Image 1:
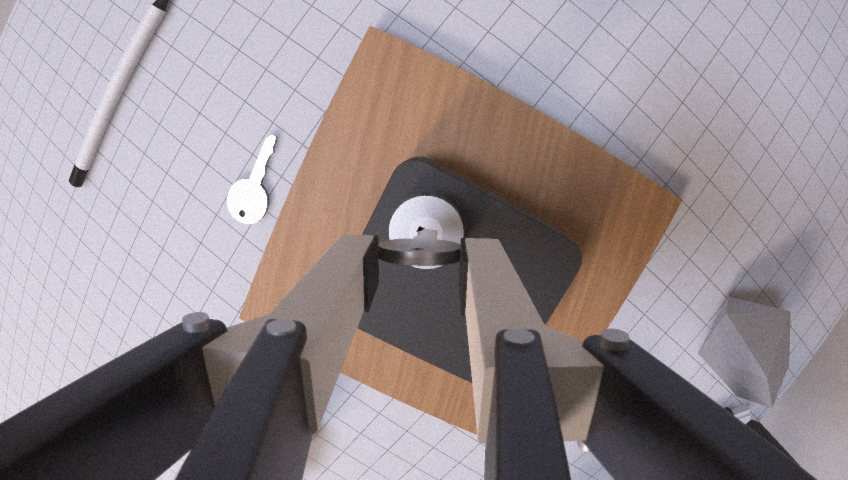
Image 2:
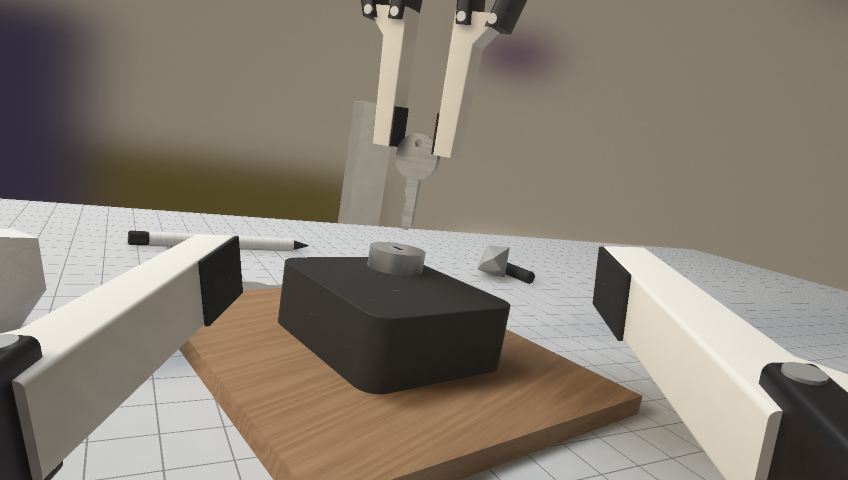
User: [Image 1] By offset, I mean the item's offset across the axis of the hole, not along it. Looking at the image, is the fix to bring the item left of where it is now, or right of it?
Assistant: The fix is to bring it left.
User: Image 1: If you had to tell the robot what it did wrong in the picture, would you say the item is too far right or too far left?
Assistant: I'd say it's too far right.
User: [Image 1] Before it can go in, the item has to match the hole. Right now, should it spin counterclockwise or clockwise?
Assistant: clockwise
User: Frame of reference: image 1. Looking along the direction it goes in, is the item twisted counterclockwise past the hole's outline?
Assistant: Yes.
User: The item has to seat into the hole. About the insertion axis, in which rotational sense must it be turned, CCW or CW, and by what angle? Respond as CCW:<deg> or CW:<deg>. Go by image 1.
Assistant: CW:26
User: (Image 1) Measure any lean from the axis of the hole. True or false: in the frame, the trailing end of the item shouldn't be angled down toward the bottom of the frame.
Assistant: False
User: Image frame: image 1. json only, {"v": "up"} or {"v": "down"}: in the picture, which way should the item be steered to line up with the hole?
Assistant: {"v": "down"}
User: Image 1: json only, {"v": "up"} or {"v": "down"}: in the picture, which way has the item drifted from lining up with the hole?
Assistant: {"v": "up"}
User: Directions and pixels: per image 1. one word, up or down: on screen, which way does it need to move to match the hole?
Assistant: down
